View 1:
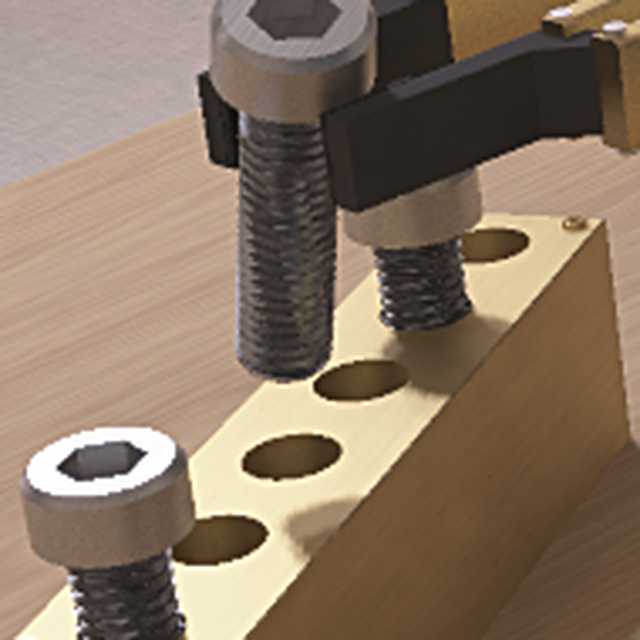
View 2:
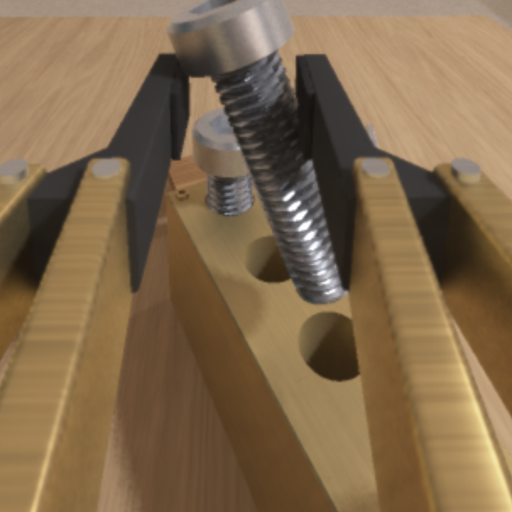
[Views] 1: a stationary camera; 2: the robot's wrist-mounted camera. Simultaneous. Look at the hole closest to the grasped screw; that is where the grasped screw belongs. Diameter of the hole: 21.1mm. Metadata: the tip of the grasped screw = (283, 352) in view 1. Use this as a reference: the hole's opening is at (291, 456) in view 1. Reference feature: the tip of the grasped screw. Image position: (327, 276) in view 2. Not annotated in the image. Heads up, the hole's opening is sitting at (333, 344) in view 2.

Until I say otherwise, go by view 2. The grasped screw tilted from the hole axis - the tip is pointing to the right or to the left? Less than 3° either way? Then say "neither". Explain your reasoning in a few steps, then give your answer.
Tip at (327, 276)
50 mm back along its center line: (267, 123)
If it were straight, that would be at (336, 120)
The difference has a component of 69.0 px to the left
At about 3.78 px/mm, that's 69.0 / 3.78 = 18.3 mm
Its top leans asin(18.3 / 50) = 21° that way, so its tip points to the right
Answer: Right

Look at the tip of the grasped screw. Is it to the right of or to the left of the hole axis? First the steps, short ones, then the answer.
Tip at (327, 276), hole at (333, 344)
Gap along the axis ≈ 24.5 mm
Pushed straight in, it lands at (323, 343)
Its miss has a component of 10.4 px to the left
Scale that way ≈ 3.44 px/mm
Offset = 10.4 / 3.44 = 3.0 mm
Answer: Left
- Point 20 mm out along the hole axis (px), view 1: (277, 368)
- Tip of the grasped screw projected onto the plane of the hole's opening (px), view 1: (300, 461)

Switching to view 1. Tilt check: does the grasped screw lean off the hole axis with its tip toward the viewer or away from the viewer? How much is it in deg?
Away, 20°

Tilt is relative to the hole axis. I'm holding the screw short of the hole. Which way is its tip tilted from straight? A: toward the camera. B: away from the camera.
B

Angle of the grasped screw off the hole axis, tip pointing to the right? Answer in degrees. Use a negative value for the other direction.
-8

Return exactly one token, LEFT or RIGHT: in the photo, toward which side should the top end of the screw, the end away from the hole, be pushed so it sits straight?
LEFT
